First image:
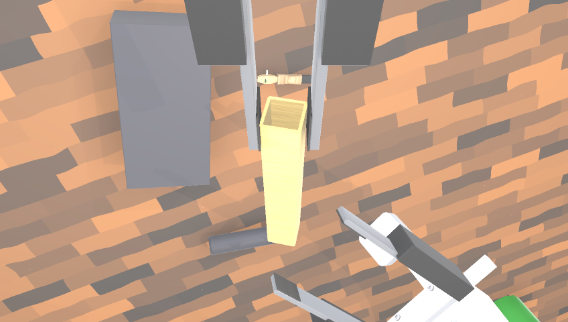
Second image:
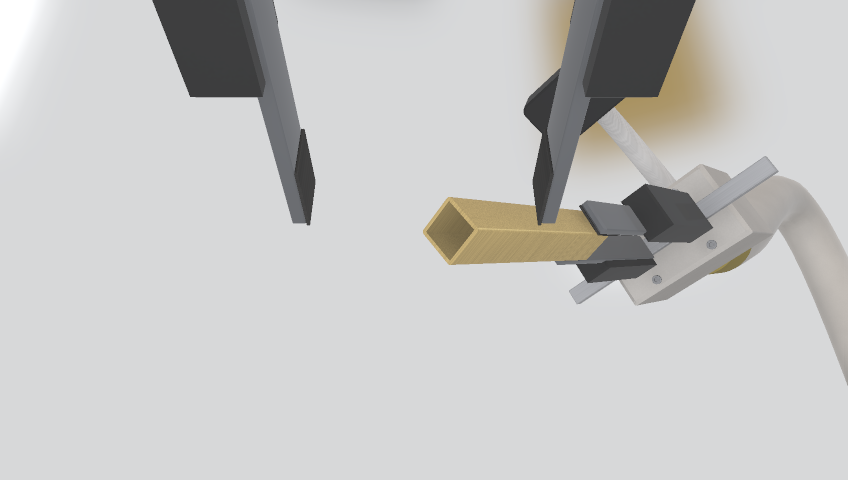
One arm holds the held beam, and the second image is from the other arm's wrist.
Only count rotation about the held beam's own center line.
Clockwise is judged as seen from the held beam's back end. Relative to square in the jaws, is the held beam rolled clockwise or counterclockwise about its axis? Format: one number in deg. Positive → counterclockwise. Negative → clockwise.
-12

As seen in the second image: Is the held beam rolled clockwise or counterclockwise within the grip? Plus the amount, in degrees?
12° counterclockwise
